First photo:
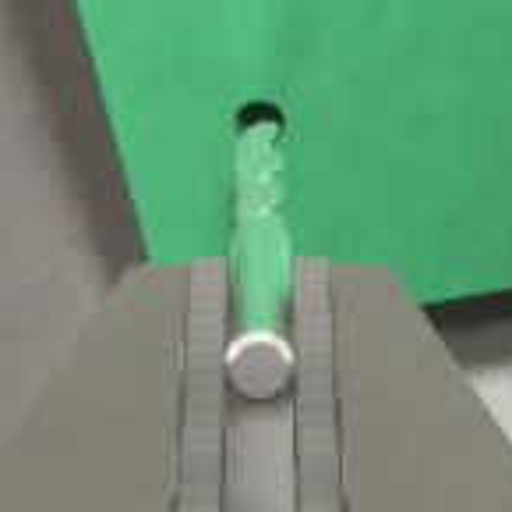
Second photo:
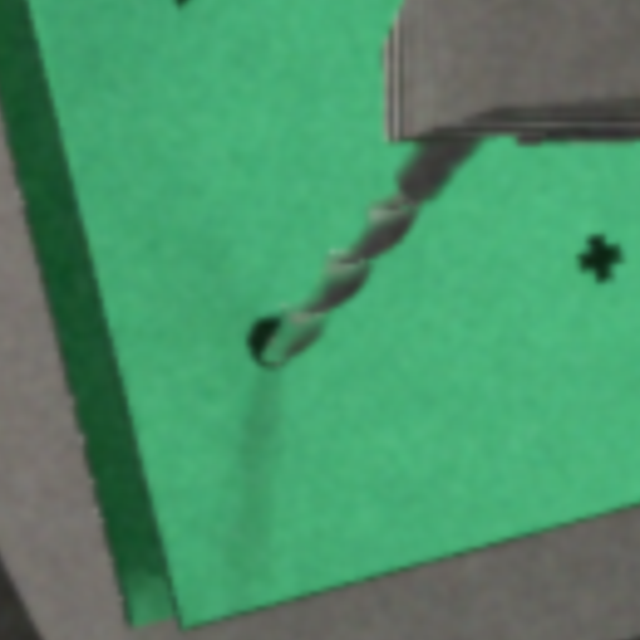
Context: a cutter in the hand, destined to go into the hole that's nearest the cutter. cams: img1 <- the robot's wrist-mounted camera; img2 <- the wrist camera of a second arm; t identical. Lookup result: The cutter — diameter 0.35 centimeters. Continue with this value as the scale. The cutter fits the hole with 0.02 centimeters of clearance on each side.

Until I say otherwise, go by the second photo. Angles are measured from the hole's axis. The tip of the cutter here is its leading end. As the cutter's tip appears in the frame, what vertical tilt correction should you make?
Tip tilted up

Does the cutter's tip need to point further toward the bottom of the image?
No

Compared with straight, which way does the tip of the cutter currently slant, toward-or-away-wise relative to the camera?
Toward the camera

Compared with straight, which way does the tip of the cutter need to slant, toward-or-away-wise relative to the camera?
Away from the camera
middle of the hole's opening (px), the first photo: [259, 123]
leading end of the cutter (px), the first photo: [259, 140]
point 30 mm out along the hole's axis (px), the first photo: [247, 389]
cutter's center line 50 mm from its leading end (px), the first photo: [259, 359]
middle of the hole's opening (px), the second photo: [272, 342]
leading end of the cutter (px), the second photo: [280, 347]
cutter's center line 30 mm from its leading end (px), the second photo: [426, 170]
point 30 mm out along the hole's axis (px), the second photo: [421, 321]
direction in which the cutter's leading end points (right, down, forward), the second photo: [-0.29, 0.31, 0.90]
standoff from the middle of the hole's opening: 1.6 mm
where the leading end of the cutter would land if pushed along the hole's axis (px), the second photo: [272, 348]
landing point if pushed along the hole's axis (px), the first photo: [260, 128]
